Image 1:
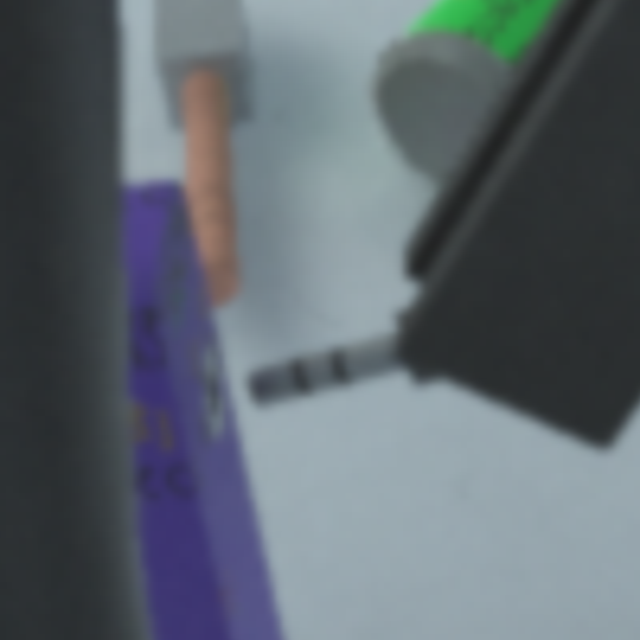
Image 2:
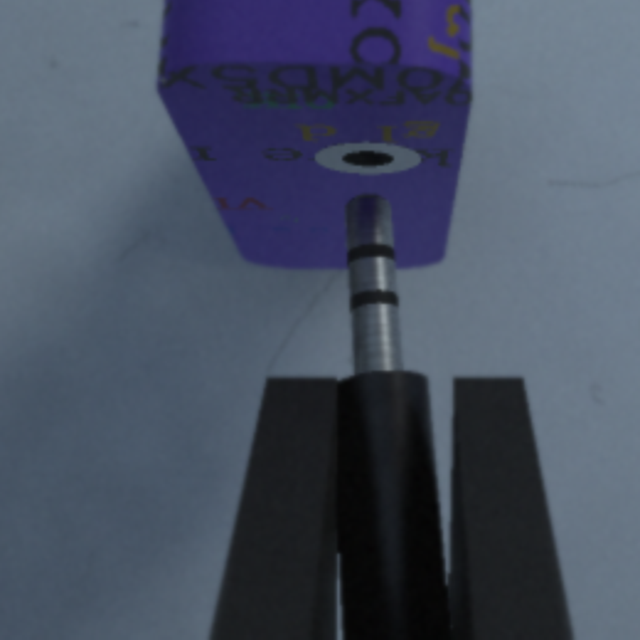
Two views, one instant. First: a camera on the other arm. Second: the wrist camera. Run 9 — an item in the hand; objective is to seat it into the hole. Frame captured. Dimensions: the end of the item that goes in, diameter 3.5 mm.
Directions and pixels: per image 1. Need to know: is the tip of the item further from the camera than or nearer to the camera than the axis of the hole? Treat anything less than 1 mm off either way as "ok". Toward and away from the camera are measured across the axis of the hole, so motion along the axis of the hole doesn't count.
ok
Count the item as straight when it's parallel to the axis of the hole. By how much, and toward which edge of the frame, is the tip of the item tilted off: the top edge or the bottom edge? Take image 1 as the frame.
10.0° toward the bottom edge
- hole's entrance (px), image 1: [213, 393]
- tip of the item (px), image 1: [250, 390]
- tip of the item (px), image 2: [367, 200]
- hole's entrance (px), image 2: [368, 158]
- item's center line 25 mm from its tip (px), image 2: [391, 552]
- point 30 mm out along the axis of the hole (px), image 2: [358, 586]
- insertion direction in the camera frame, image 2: [-0.01, -0.93, 0.38]
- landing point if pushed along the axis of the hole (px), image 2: [367, 158]
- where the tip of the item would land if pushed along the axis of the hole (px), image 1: [213, 393]
